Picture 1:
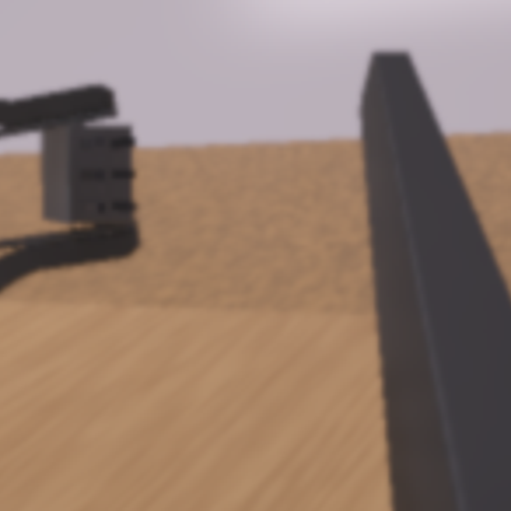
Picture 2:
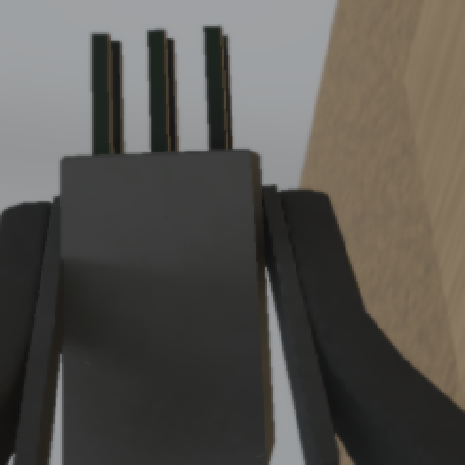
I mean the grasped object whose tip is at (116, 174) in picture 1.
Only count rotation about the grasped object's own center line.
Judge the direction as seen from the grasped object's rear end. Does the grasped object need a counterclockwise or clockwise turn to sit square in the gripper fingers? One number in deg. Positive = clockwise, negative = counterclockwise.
9
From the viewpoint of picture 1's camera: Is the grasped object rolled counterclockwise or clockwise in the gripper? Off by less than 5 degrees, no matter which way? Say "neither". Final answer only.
Clockwise
